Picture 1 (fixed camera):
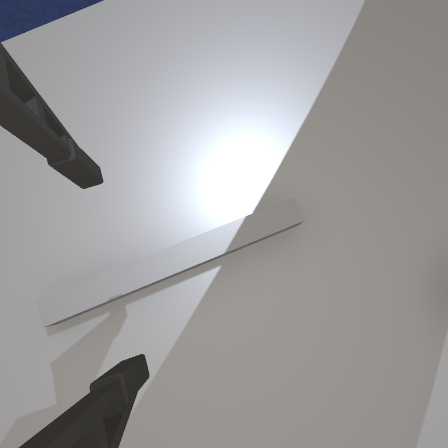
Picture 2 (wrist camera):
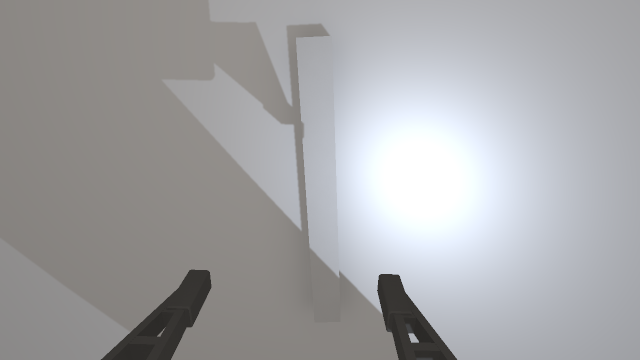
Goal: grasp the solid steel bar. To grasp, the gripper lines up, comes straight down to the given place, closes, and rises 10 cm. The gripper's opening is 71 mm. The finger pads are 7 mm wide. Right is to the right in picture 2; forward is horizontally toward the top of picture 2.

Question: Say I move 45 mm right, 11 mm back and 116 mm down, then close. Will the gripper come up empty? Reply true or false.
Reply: true

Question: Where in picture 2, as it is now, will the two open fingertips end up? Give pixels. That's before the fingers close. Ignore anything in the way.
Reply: (319, 196) and (412, 198)

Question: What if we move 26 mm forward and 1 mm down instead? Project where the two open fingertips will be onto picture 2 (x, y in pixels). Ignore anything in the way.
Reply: (204, 223) and (381, 227)

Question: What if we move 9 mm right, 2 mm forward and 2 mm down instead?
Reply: (232, 272) and (397, 276)

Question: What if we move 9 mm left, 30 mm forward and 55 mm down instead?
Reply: (219, 171) and (348, 173)

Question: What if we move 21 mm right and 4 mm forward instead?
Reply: (259, 271) and (427, 275)
